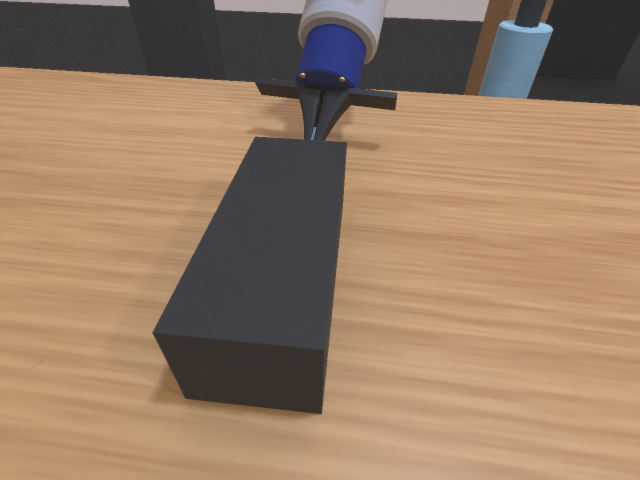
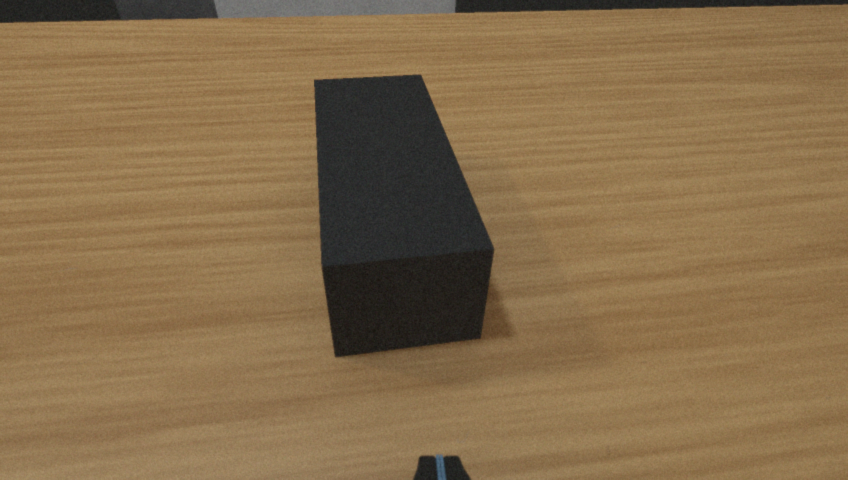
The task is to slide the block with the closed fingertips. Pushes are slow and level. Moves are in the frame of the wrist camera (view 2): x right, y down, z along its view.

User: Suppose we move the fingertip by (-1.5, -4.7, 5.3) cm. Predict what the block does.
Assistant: It slides along with almost no turn.
